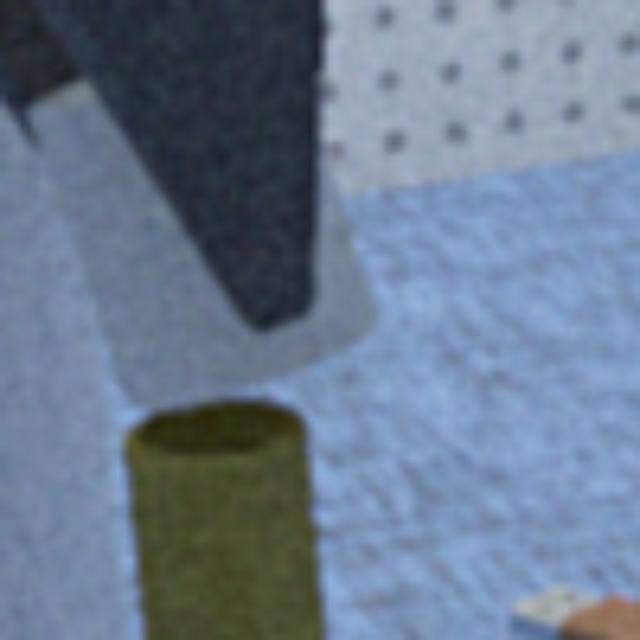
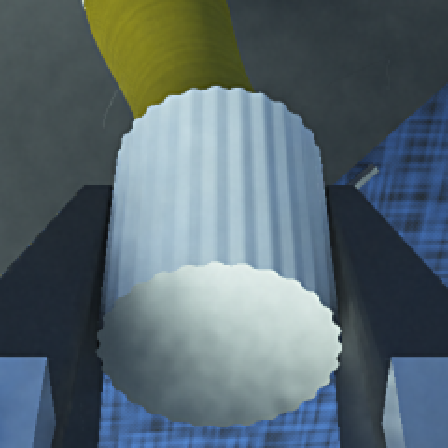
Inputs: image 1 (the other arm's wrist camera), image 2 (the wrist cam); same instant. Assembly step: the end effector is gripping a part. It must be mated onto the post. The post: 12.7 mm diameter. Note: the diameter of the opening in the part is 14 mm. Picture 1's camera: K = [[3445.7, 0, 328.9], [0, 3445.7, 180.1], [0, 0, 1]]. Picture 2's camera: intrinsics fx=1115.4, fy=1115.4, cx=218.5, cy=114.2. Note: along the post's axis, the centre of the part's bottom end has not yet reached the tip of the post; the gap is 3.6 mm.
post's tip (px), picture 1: (214, 427)
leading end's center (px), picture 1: (253, 361)
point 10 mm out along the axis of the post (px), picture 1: (200, 285)
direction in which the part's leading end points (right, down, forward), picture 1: [0.30, 0.94, 0.15]
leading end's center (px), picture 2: (219, 169)
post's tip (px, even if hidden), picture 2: (223, 181)
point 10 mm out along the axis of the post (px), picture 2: (246, 241)
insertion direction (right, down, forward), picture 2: [-0.19, -0.46, 0.87]
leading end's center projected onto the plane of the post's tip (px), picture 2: (211, 149)
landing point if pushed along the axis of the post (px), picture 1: (258, 412)
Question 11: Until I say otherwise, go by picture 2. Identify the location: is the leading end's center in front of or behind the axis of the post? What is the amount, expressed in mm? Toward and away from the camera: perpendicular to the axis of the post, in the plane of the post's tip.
in front, 3.7 mm
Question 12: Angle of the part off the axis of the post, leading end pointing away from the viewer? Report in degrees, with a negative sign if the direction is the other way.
-5
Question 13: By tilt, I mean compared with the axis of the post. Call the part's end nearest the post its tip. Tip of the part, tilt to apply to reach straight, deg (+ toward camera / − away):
-5°
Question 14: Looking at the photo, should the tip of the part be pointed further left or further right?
It should be pointed further left.
